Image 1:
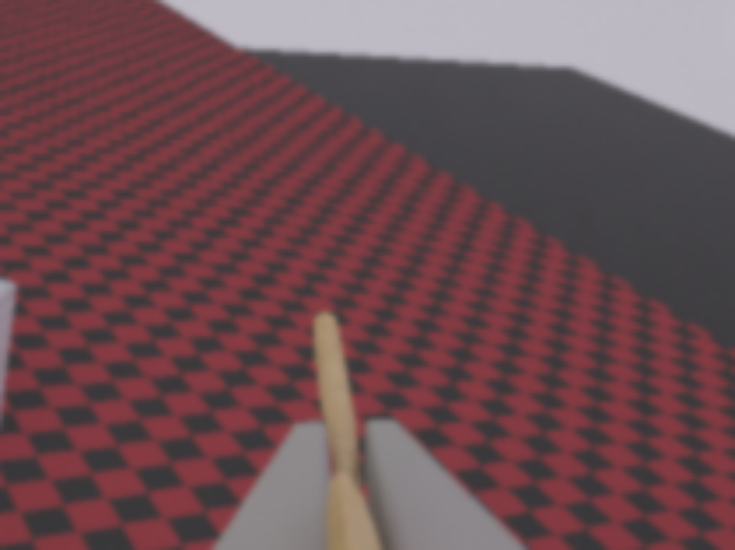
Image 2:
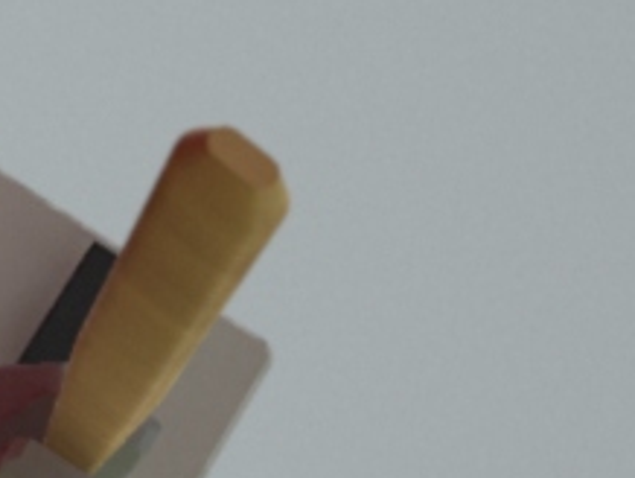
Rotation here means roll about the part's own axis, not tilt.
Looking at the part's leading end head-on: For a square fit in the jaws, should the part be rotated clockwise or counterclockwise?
counterclockwise
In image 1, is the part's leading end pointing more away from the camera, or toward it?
away
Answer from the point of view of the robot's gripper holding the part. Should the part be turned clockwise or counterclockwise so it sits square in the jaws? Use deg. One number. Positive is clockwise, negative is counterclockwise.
9.5
